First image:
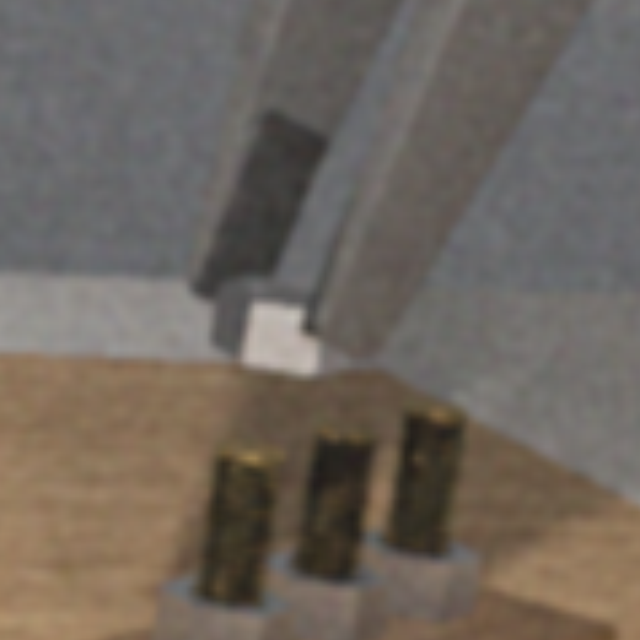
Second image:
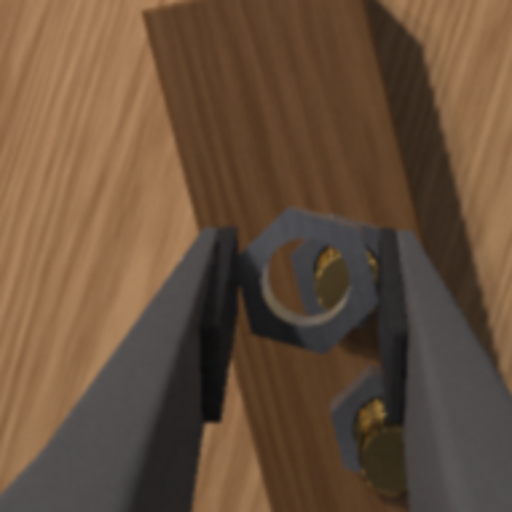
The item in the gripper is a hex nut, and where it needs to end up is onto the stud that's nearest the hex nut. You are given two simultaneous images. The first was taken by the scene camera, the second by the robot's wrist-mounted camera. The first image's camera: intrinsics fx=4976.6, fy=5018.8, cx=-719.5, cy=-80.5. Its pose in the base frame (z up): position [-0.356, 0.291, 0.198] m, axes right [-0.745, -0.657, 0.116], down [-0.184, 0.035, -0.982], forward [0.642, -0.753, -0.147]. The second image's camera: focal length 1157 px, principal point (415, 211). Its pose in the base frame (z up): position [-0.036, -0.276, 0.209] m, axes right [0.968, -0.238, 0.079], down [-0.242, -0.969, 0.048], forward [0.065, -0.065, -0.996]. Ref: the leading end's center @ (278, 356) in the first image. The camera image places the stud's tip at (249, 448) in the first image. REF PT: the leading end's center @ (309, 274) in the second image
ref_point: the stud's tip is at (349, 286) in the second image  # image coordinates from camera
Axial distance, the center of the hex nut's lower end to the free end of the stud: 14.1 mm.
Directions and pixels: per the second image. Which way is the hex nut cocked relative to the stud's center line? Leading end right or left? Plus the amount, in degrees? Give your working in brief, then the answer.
Leading end at (309, 274)
10 mm back along its center line: (305, 283)
If it were straight, that would be at (308, 283)
The difference has a component of 3.2 px left
At about 8.33 px/mm, that's 3.2 / 8.33 = 0.4 mm
Its rear end leans asin(0.4 / 10) = 2° that way, so its leading end points right
=> Right, 2 deg

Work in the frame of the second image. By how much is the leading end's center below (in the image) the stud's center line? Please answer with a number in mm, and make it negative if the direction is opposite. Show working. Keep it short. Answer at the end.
Leading end at (309, 274), stud at (349, 286)
Gap along the axis ≈ 14.1 mm
Pushed straight on, it lands at (310, 264)
Its miss has a component of 22.6 px up in the image
Scale that way ≈ 7.03 px/mm
Offset = 22.6 / 7.03 = 3.2 mm
=> -3.2

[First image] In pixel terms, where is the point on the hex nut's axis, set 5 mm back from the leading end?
(284, 320)

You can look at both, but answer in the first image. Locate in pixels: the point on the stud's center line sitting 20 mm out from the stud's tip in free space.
(271, 302)

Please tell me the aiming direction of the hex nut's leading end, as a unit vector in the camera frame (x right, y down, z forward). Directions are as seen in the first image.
[-0.14, 0.97, 0.18]

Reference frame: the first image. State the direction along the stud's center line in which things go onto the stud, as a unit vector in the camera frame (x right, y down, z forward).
[-0.12, 0.98, 0.15]

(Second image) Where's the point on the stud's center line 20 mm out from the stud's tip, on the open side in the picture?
(353, 305)

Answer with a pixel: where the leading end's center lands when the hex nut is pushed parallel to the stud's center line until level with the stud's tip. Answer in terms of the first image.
(262, 460)
